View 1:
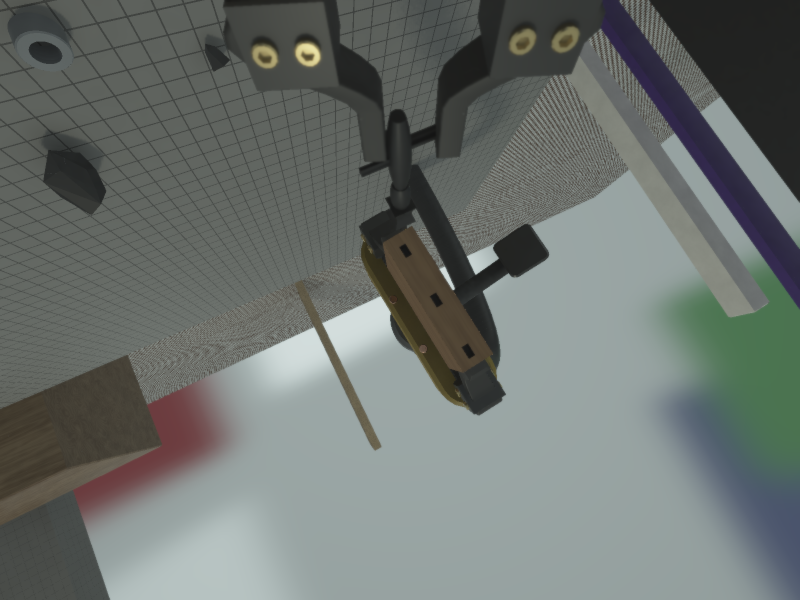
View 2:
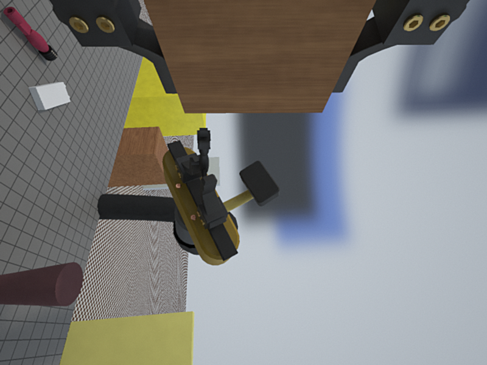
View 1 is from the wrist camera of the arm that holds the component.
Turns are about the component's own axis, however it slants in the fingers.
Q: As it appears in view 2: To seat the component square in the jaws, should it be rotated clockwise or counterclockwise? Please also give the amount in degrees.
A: 23° counterclockwise

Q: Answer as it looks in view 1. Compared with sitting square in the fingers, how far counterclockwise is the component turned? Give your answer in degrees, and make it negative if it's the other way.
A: 23

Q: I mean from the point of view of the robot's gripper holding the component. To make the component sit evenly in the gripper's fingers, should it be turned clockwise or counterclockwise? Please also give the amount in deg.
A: 23° clockwise
